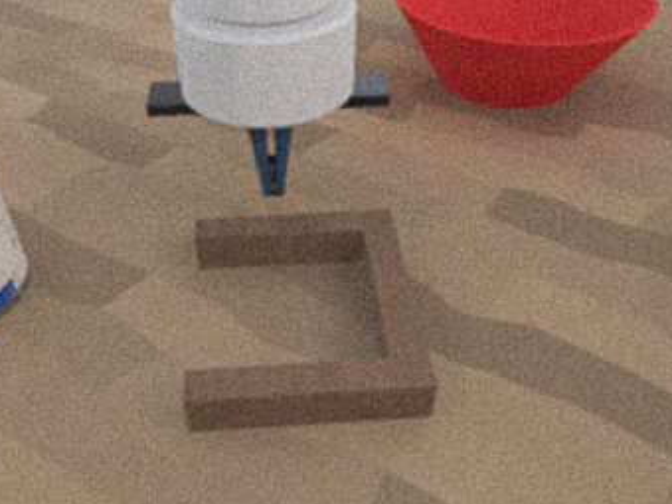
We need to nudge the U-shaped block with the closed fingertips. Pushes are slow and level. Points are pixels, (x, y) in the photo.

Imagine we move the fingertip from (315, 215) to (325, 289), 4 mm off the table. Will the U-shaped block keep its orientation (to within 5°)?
Yes.
